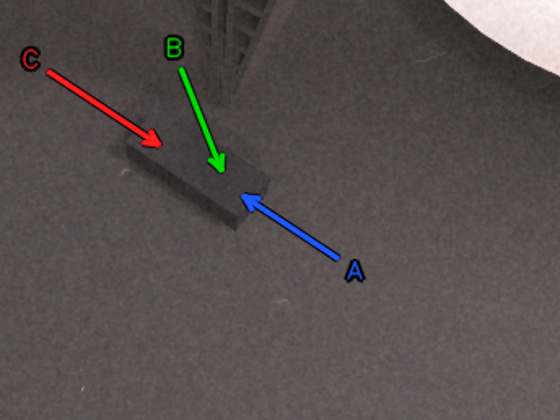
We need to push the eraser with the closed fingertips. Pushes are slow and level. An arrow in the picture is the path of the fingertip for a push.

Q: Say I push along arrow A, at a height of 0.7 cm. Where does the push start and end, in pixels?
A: From (337, 257) to (244, 196)

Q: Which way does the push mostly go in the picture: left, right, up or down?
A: left

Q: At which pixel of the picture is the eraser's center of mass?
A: (196, 167)

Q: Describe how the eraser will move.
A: It slides along with almost no turn.
